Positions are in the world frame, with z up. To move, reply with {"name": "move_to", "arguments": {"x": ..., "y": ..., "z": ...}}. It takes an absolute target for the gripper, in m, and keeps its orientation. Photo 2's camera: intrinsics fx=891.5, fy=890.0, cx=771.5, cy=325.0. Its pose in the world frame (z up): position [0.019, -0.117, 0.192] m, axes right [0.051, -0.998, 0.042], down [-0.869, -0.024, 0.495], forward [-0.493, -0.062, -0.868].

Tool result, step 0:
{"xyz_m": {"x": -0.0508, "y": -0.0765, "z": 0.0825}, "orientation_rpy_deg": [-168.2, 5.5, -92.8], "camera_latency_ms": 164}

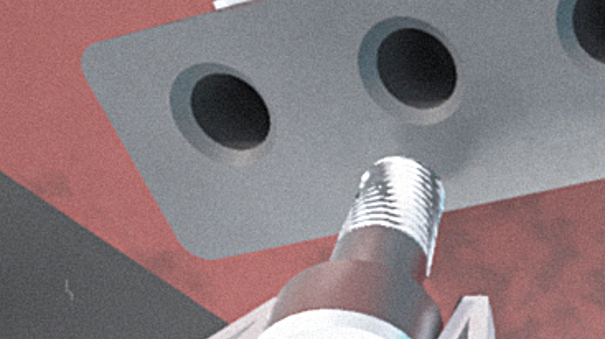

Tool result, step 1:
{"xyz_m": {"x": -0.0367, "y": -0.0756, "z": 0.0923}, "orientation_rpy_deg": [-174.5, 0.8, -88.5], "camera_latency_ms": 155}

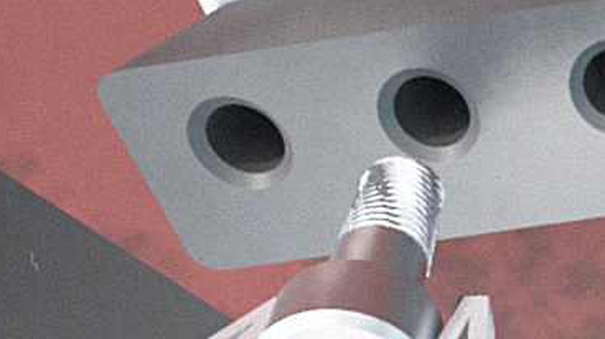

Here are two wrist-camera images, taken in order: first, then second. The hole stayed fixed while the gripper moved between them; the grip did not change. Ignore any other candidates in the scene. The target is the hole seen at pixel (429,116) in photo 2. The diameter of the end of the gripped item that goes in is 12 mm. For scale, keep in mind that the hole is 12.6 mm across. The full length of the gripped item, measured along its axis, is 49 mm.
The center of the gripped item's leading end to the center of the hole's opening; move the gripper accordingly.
{"name": "move_to", "arguments": {"x": -0.0306, "y": -0.0749, "z": 0.0744}}
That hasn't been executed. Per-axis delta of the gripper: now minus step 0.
{"x": 0.0141, "y": 0.0009, "z": 0.0098}
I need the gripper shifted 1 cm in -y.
{"name": "move_to", "arguments": {"x": -0.0367, "y": -0.0856, "z": 0.0923}}
